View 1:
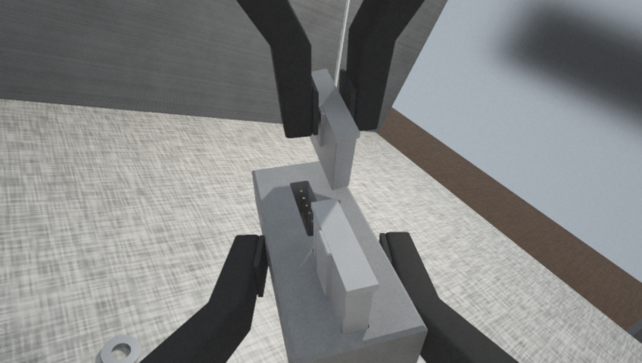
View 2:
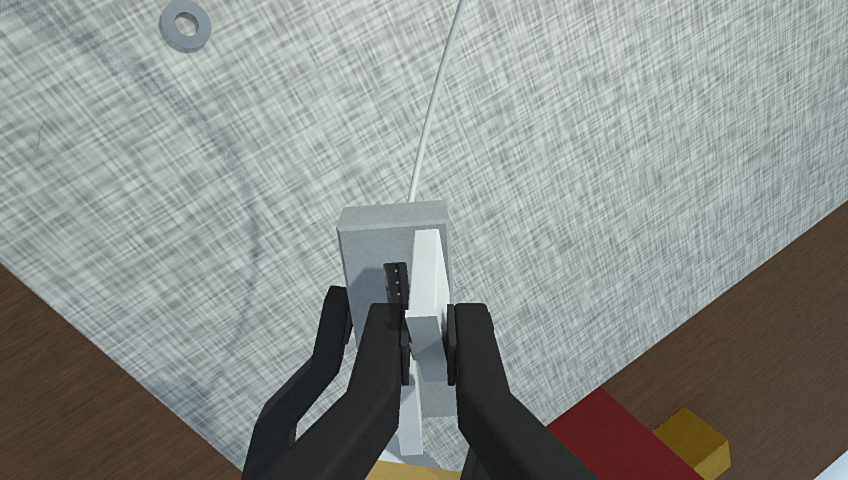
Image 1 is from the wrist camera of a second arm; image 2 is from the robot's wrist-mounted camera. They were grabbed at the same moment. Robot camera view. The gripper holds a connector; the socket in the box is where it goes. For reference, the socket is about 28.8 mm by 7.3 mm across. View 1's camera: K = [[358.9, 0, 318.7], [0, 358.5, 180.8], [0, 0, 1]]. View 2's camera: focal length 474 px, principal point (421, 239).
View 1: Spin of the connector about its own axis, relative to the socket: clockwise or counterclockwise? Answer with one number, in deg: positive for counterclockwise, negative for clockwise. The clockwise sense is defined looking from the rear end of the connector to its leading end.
4

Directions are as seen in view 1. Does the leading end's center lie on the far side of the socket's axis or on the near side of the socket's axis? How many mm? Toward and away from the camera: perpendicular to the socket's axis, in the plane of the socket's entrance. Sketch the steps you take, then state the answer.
View 1: leading end at (327, 158), socket at (308, 205)
View 2: leading end at (432, 263), socket at (399, 302)
Let g be the gap along the axis, d the offset away from view 1's camera, and s the offset to the right in view 1
s ≈ 6.8 mm
In view 1 it looks 17.7 mm out along the axis: 0.76 g + 0.65 d - 0.02 s = 17.7
In view 2 it looks -11.5 mm out along the axis: 0.55 g - 0.83 d + 0.1 s = -11.5
Solving: g = 7.0 mm, d = 19.3 mm
Answer: Far side, 19.3 mm

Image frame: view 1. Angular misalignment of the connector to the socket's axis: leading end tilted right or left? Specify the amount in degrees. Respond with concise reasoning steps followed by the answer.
Leading end at (327, 158)
20 mm back along its center line: (330, 121)
If it were straight, that would be at (328, 109)
The difference has a component of 0.8 px right
At about 2.99 px/mm, that's 0.8 / 2.99 = 0.3 mm
Its rear end leans asin(0.3 / 20) = 1° that way, so its leading end points left
Answer: Left, 1 degree

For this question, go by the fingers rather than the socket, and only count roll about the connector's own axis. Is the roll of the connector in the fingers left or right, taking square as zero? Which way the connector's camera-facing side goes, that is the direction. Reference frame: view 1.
Right

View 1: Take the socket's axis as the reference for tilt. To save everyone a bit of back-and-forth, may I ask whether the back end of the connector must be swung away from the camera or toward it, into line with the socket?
Away

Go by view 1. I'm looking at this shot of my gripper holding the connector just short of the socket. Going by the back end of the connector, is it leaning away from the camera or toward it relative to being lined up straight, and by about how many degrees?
Toward the camera, 20°
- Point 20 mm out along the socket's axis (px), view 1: (307, 156)
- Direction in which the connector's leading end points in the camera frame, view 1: [-0.02, 0.56, 0.83]
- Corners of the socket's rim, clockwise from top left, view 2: (382, 263), (406, 261), (414, 337), (392, 339)
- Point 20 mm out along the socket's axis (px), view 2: (396, 341)
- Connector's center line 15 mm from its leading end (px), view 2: (431, 305)
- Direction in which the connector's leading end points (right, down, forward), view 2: [0.04, -0.71, 0.70]
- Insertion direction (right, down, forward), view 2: [-0.01, -0.44, 0.90]
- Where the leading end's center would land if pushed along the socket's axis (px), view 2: (432, 252)
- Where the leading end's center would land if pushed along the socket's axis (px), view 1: (327, 173)
